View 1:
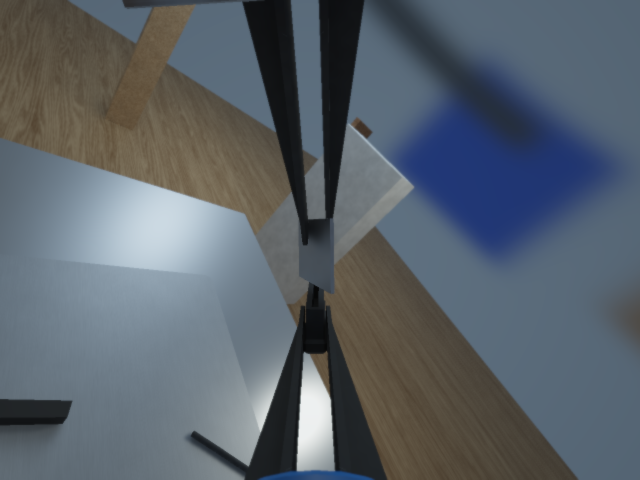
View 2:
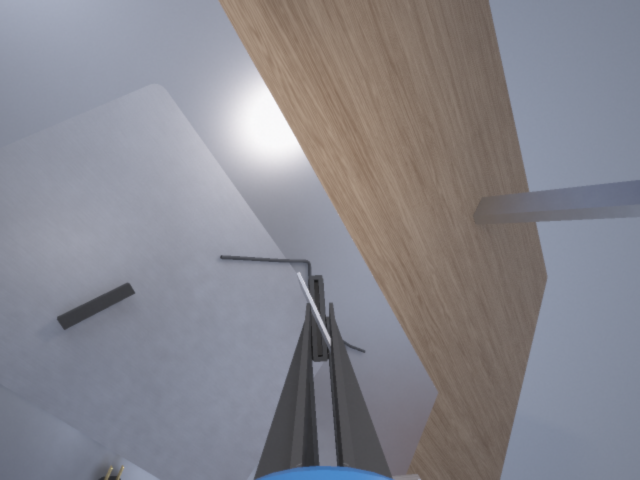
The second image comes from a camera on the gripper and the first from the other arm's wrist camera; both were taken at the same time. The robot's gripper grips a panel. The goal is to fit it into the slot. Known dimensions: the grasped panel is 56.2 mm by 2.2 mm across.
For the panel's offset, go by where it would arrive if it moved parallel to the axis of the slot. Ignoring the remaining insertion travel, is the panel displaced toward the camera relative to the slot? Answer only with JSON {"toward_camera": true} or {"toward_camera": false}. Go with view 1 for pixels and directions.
{"toward_camera": true}

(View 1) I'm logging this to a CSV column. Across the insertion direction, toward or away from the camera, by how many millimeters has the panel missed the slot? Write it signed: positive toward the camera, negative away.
2.9

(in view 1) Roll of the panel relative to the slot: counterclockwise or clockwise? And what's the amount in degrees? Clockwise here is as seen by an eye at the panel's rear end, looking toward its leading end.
counterclockwise, 22 degrees

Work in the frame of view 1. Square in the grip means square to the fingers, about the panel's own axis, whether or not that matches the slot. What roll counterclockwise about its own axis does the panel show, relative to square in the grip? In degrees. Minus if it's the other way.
25

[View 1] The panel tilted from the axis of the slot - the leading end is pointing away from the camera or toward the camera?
toward

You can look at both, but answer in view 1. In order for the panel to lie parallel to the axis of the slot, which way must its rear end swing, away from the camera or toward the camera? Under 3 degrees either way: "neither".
toward

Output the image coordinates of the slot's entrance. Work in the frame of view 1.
[315, 289]

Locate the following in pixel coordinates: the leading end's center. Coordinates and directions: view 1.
[314, 284]

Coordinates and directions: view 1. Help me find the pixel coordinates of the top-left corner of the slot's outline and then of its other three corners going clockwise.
[314, 277], [319, 277], [318, 306], [311, 306]

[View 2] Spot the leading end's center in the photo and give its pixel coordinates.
[317, 320]

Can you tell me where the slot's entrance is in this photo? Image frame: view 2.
[318, 316]

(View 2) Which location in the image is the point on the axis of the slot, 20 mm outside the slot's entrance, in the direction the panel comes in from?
[318, 315]

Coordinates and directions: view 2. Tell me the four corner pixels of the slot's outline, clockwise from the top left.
[313, 279], [318, 279], [322, 356], [317, 356]

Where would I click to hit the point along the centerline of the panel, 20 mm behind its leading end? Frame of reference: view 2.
[316, 316]

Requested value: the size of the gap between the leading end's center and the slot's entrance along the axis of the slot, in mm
4.9 mm

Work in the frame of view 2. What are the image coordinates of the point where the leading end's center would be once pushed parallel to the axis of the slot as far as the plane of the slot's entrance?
[317, 320]

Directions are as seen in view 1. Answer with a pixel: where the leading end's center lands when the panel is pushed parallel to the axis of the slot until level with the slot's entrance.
[314, 291]
